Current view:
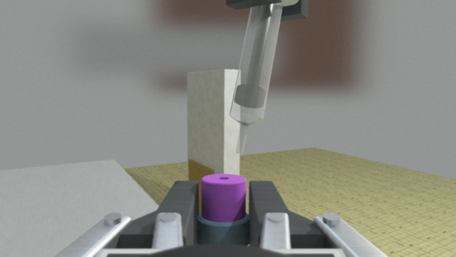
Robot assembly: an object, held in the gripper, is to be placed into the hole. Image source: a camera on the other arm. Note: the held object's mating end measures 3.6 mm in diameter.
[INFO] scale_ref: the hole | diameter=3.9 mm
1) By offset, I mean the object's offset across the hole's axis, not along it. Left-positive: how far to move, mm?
6 mm
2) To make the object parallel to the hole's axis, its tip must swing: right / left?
Right
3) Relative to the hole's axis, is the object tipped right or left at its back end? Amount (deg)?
Right, 11 degrees
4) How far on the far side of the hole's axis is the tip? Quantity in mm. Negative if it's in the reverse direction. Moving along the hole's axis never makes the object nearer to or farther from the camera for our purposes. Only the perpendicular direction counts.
17
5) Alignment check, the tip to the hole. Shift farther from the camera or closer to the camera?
Closer
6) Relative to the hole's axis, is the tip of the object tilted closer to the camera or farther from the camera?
Closer
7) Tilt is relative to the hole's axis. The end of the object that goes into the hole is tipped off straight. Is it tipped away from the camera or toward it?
toward
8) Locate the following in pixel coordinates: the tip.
(239, 153)
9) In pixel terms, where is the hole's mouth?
(223, 178)
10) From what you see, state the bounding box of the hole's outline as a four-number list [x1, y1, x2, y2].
[218, 177, 228, 179]
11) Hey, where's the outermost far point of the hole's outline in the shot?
(223, 177)
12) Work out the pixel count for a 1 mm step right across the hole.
2.7
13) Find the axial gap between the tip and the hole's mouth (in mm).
7 mm
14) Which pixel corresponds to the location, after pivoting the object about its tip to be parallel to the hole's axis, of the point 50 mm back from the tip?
(239, 30)
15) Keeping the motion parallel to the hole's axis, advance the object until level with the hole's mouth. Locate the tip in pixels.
(239, 169)
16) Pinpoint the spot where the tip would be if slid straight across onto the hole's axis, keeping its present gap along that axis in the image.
(223, 159)
